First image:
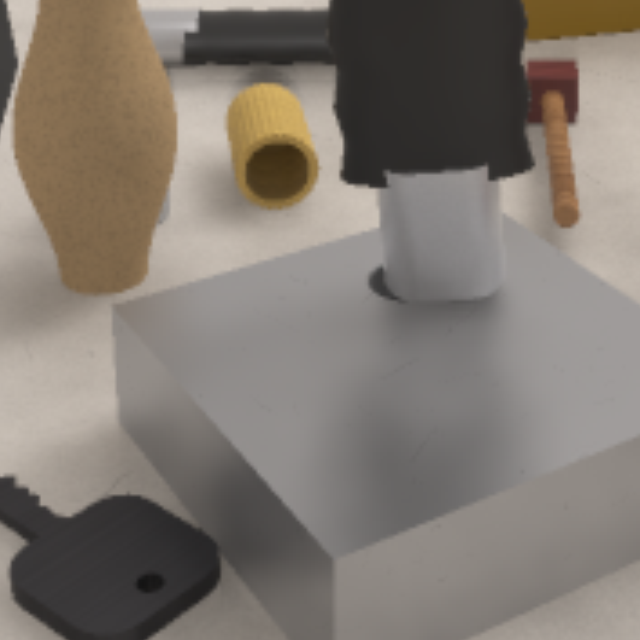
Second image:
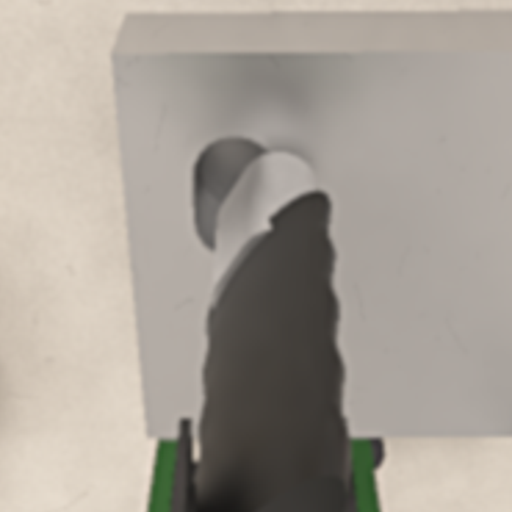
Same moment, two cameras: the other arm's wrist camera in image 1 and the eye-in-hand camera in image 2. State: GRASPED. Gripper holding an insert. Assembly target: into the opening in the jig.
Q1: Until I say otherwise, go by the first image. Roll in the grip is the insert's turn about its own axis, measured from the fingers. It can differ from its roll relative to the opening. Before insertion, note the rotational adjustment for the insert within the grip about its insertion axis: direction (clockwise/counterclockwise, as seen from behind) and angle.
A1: Counterclockwise, 32°
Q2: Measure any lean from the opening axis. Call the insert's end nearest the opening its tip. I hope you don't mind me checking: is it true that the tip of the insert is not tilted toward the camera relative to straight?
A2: Yes
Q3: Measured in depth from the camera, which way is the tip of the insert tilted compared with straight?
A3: Away from the camera
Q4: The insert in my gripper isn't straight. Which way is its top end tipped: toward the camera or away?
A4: Toward the camera.
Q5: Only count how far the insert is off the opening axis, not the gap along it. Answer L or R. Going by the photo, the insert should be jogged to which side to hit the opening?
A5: L
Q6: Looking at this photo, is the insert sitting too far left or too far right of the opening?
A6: It's sitting too far right.
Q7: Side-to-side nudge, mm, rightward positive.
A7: -2.9 mm
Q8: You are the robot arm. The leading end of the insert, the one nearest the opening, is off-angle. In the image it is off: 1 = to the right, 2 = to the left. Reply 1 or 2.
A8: 1
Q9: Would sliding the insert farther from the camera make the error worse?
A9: No
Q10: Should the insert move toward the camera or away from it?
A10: away
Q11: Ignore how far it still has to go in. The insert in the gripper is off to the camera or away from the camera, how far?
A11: To the camera, 4.1 mm.
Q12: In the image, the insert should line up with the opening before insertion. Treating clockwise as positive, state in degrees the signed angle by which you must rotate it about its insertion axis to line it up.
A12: -32°
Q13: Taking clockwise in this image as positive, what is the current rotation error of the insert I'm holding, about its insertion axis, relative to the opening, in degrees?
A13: +32°
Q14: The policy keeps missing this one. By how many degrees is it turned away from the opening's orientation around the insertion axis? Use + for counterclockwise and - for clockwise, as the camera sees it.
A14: -32°
